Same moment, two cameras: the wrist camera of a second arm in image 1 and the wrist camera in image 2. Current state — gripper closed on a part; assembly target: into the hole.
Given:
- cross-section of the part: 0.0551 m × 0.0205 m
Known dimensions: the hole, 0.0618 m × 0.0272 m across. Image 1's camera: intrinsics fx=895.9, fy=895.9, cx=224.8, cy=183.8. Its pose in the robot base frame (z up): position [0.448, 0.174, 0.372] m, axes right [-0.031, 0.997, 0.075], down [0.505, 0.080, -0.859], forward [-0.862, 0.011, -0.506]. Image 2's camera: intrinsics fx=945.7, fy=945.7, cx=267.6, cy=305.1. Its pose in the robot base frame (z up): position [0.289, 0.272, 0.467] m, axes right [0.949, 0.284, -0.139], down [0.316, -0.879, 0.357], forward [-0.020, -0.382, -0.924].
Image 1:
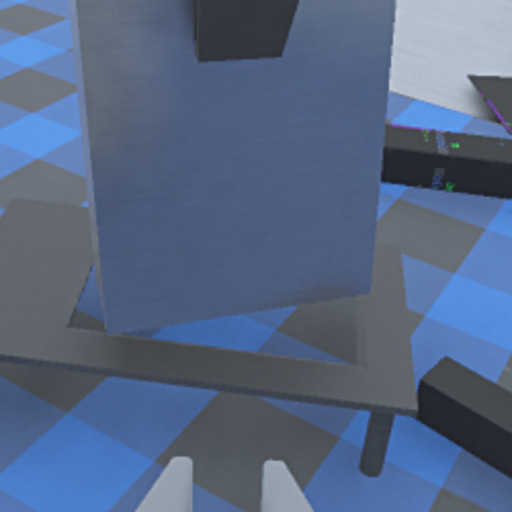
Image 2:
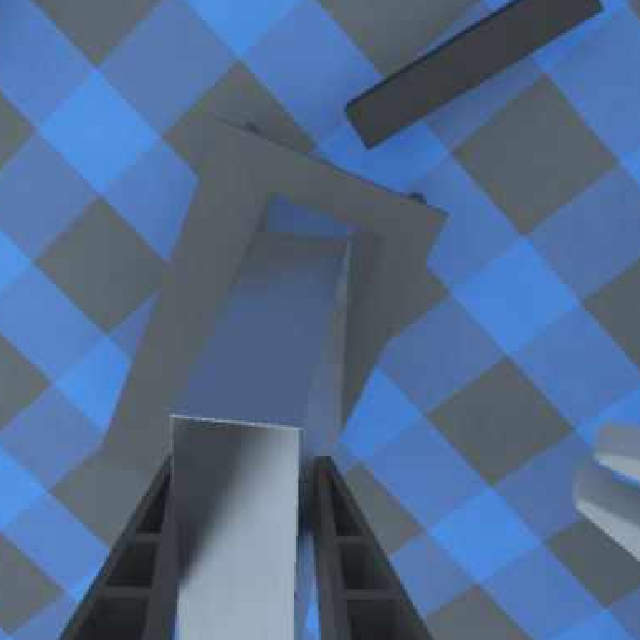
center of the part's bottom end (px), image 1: (230, 285)
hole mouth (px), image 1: (218, 302)
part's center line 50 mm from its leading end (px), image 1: (229, 65)
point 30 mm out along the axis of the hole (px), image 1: (228, 187)
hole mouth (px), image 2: (282, 326)
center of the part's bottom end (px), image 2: (302, 340)
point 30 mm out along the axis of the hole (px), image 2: (265, 376)
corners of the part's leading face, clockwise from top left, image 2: (261, 231), (350, 237), (339, 440), (260, 431)
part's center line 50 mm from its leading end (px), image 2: (266, 457)
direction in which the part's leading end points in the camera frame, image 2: [0.17, -0.43, 0.89]
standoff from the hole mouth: 9.4 mm
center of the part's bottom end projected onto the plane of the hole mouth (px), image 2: (306, 325)
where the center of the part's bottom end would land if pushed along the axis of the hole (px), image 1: (227, 320)

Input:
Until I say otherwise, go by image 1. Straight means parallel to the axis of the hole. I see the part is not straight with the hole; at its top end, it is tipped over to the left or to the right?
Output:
It is tipped to the left.

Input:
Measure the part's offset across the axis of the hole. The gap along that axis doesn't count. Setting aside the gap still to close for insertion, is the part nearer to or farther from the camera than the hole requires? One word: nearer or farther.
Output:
nearer

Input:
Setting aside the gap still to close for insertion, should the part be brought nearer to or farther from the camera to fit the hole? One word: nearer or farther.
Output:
farther

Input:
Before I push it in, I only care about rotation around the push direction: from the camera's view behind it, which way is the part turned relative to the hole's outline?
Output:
Counterclockwise

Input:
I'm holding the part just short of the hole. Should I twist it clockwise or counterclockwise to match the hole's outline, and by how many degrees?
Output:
Clockwise, 20 degrees.
